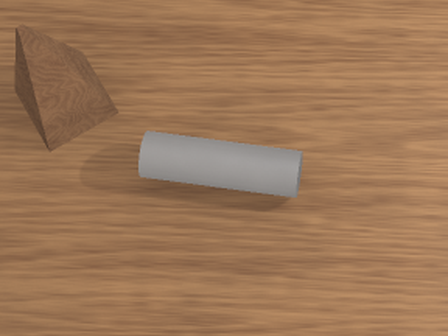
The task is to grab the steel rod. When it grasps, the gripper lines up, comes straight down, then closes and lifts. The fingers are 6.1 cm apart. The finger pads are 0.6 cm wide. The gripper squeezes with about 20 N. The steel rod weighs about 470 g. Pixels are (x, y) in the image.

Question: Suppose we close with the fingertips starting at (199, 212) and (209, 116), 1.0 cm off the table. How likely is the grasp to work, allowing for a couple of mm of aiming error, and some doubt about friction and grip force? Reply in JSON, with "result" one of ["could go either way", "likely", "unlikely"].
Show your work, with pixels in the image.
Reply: Way in: clear.
The fingers overlap it by 1.8 cm from their tips.
Width at the pads: 2.8 cm
Once gripped, the pads press on it about 5° from head-on.
Weight: about 470 g
Center of mass: (221, 164), 1.1 cm horizontally from the middle of where it's gripped
The pads can hold that.
Answer: {"result": "likely"}
